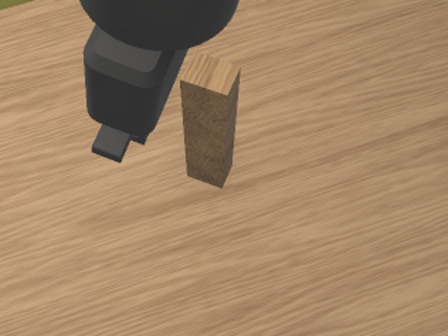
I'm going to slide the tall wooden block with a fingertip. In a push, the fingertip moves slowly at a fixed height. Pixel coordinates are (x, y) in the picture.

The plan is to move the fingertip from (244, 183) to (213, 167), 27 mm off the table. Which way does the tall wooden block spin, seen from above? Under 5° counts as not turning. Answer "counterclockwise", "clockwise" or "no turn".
clockwise
